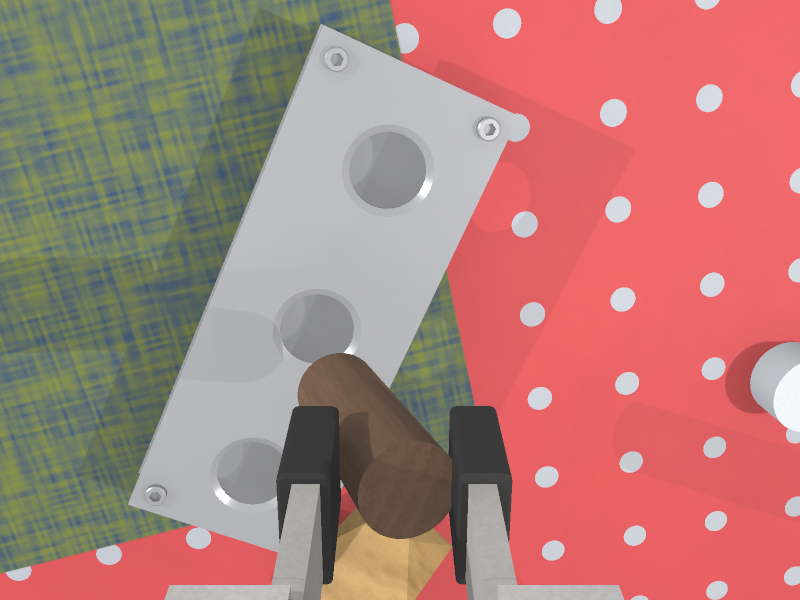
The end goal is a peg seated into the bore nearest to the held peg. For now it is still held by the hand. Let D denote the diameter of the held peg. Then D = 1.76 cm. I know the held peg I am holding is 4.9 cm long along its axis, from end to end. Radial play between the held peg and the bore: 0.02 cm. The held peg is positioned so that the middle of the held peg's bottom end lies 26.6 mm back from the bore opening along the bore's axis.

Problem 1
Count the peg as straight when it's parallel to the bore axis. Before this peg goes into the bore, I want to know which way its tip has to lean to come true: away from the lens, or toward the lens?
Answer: Toward the lens

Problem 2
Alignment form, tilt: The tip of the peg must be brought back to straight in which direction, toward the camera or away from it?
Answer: The tip must be brought back 3° toward the camera.

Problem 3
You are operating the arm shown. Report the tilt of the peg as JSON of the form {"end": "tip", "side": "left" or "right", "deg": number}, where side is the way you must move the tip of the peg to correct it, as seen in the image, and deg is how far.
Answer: {"end": "tip", "side": "right", "deg": 11}

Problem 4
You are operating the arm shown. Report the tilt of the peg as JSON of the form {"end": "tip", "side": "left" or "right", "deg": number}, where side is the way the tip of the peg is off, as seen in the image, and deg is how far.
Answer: {"end": "tip", "side": "left", "deg": 11}

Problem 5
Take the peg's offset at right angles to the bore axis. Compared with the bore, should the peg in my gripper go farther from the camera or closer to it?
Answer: It should go closer to the camera.

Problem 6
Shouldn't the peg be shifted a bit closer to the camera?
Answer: Yes

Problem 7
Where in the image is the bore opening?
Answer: x=317, y=331

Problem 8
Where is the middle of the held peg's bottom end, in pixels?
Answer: x=337, y=391

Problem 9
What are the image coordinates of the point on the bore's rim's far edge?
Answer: x=320, y=365

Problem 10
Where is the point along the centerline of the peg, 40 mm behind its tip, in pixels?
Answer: x=392, y=467

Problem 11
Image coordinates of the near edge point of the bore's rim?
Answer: x=313, y=296

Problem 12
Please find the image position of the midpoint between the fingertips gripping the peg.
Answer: x=394, y=455

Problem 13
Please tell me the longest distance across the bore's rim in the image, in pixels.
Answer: 74 px

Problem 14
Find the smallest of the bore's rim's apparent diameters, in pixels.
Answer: 69 px

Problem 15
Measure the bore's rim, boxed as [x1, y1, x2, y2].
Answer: [280, 295, 354, 365]

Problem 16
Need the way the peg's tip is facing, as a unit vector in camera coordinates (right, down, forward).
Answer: [-0.30, -0.24, 0.92]

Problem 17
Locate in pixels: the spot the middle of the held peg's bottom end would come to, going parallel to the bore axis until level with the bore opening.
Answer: x=332, y=347
